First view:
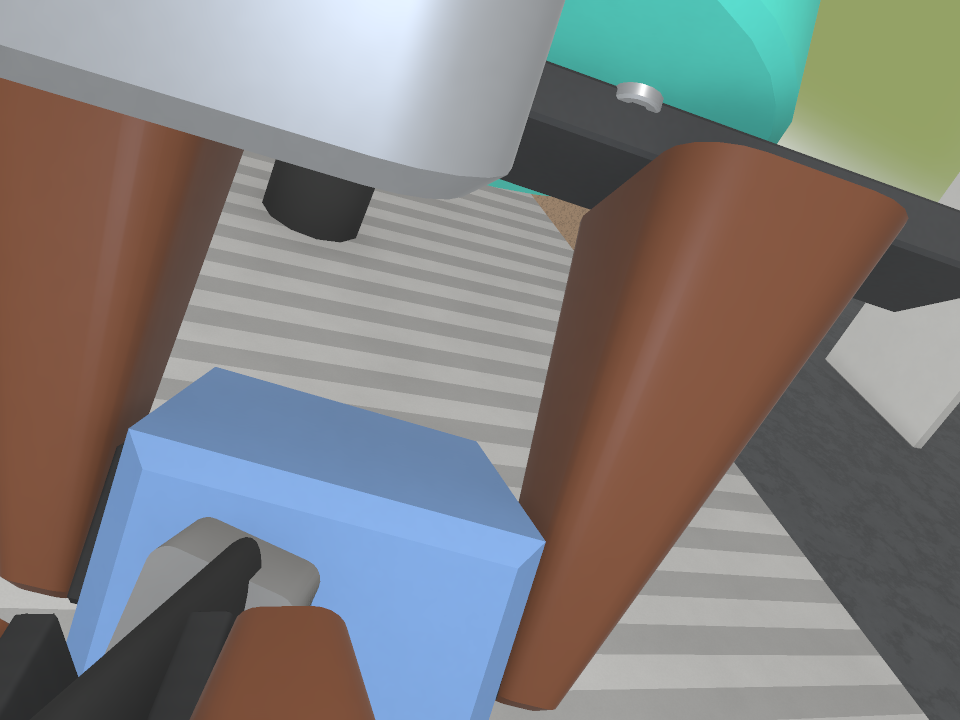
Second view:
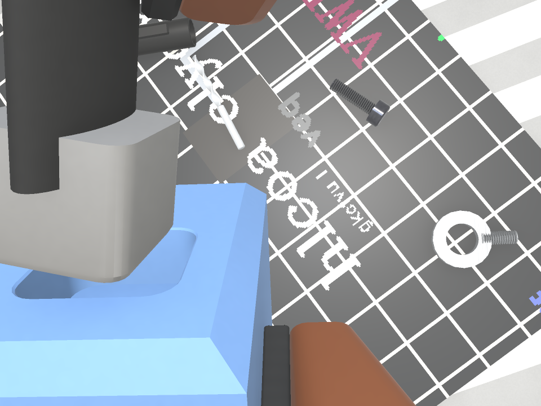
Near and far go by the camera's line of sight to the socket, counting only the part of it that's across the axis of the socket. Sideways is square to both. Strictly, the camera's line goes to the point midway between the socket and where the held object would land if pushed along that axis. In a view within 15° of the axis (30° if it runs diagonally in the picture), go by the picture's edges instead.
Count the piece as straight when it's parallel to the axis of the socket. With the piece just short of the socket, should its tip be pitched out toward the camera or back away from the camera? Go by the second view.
Out toward the camera
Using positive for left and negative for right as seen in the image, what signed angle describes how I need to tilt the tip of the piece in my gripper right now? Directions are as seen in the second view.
-8.8°
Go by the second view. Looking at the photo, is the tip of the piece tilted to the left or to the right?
To the left.
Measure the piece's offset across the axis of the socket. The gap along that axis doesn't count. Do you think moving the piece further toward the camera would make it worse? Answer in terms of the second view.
Yes
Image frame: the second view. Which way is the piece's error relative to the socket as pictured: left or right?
Left
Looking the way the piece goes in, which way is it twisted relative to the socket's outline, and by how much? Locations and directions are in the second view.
Clockwise, 7.2°
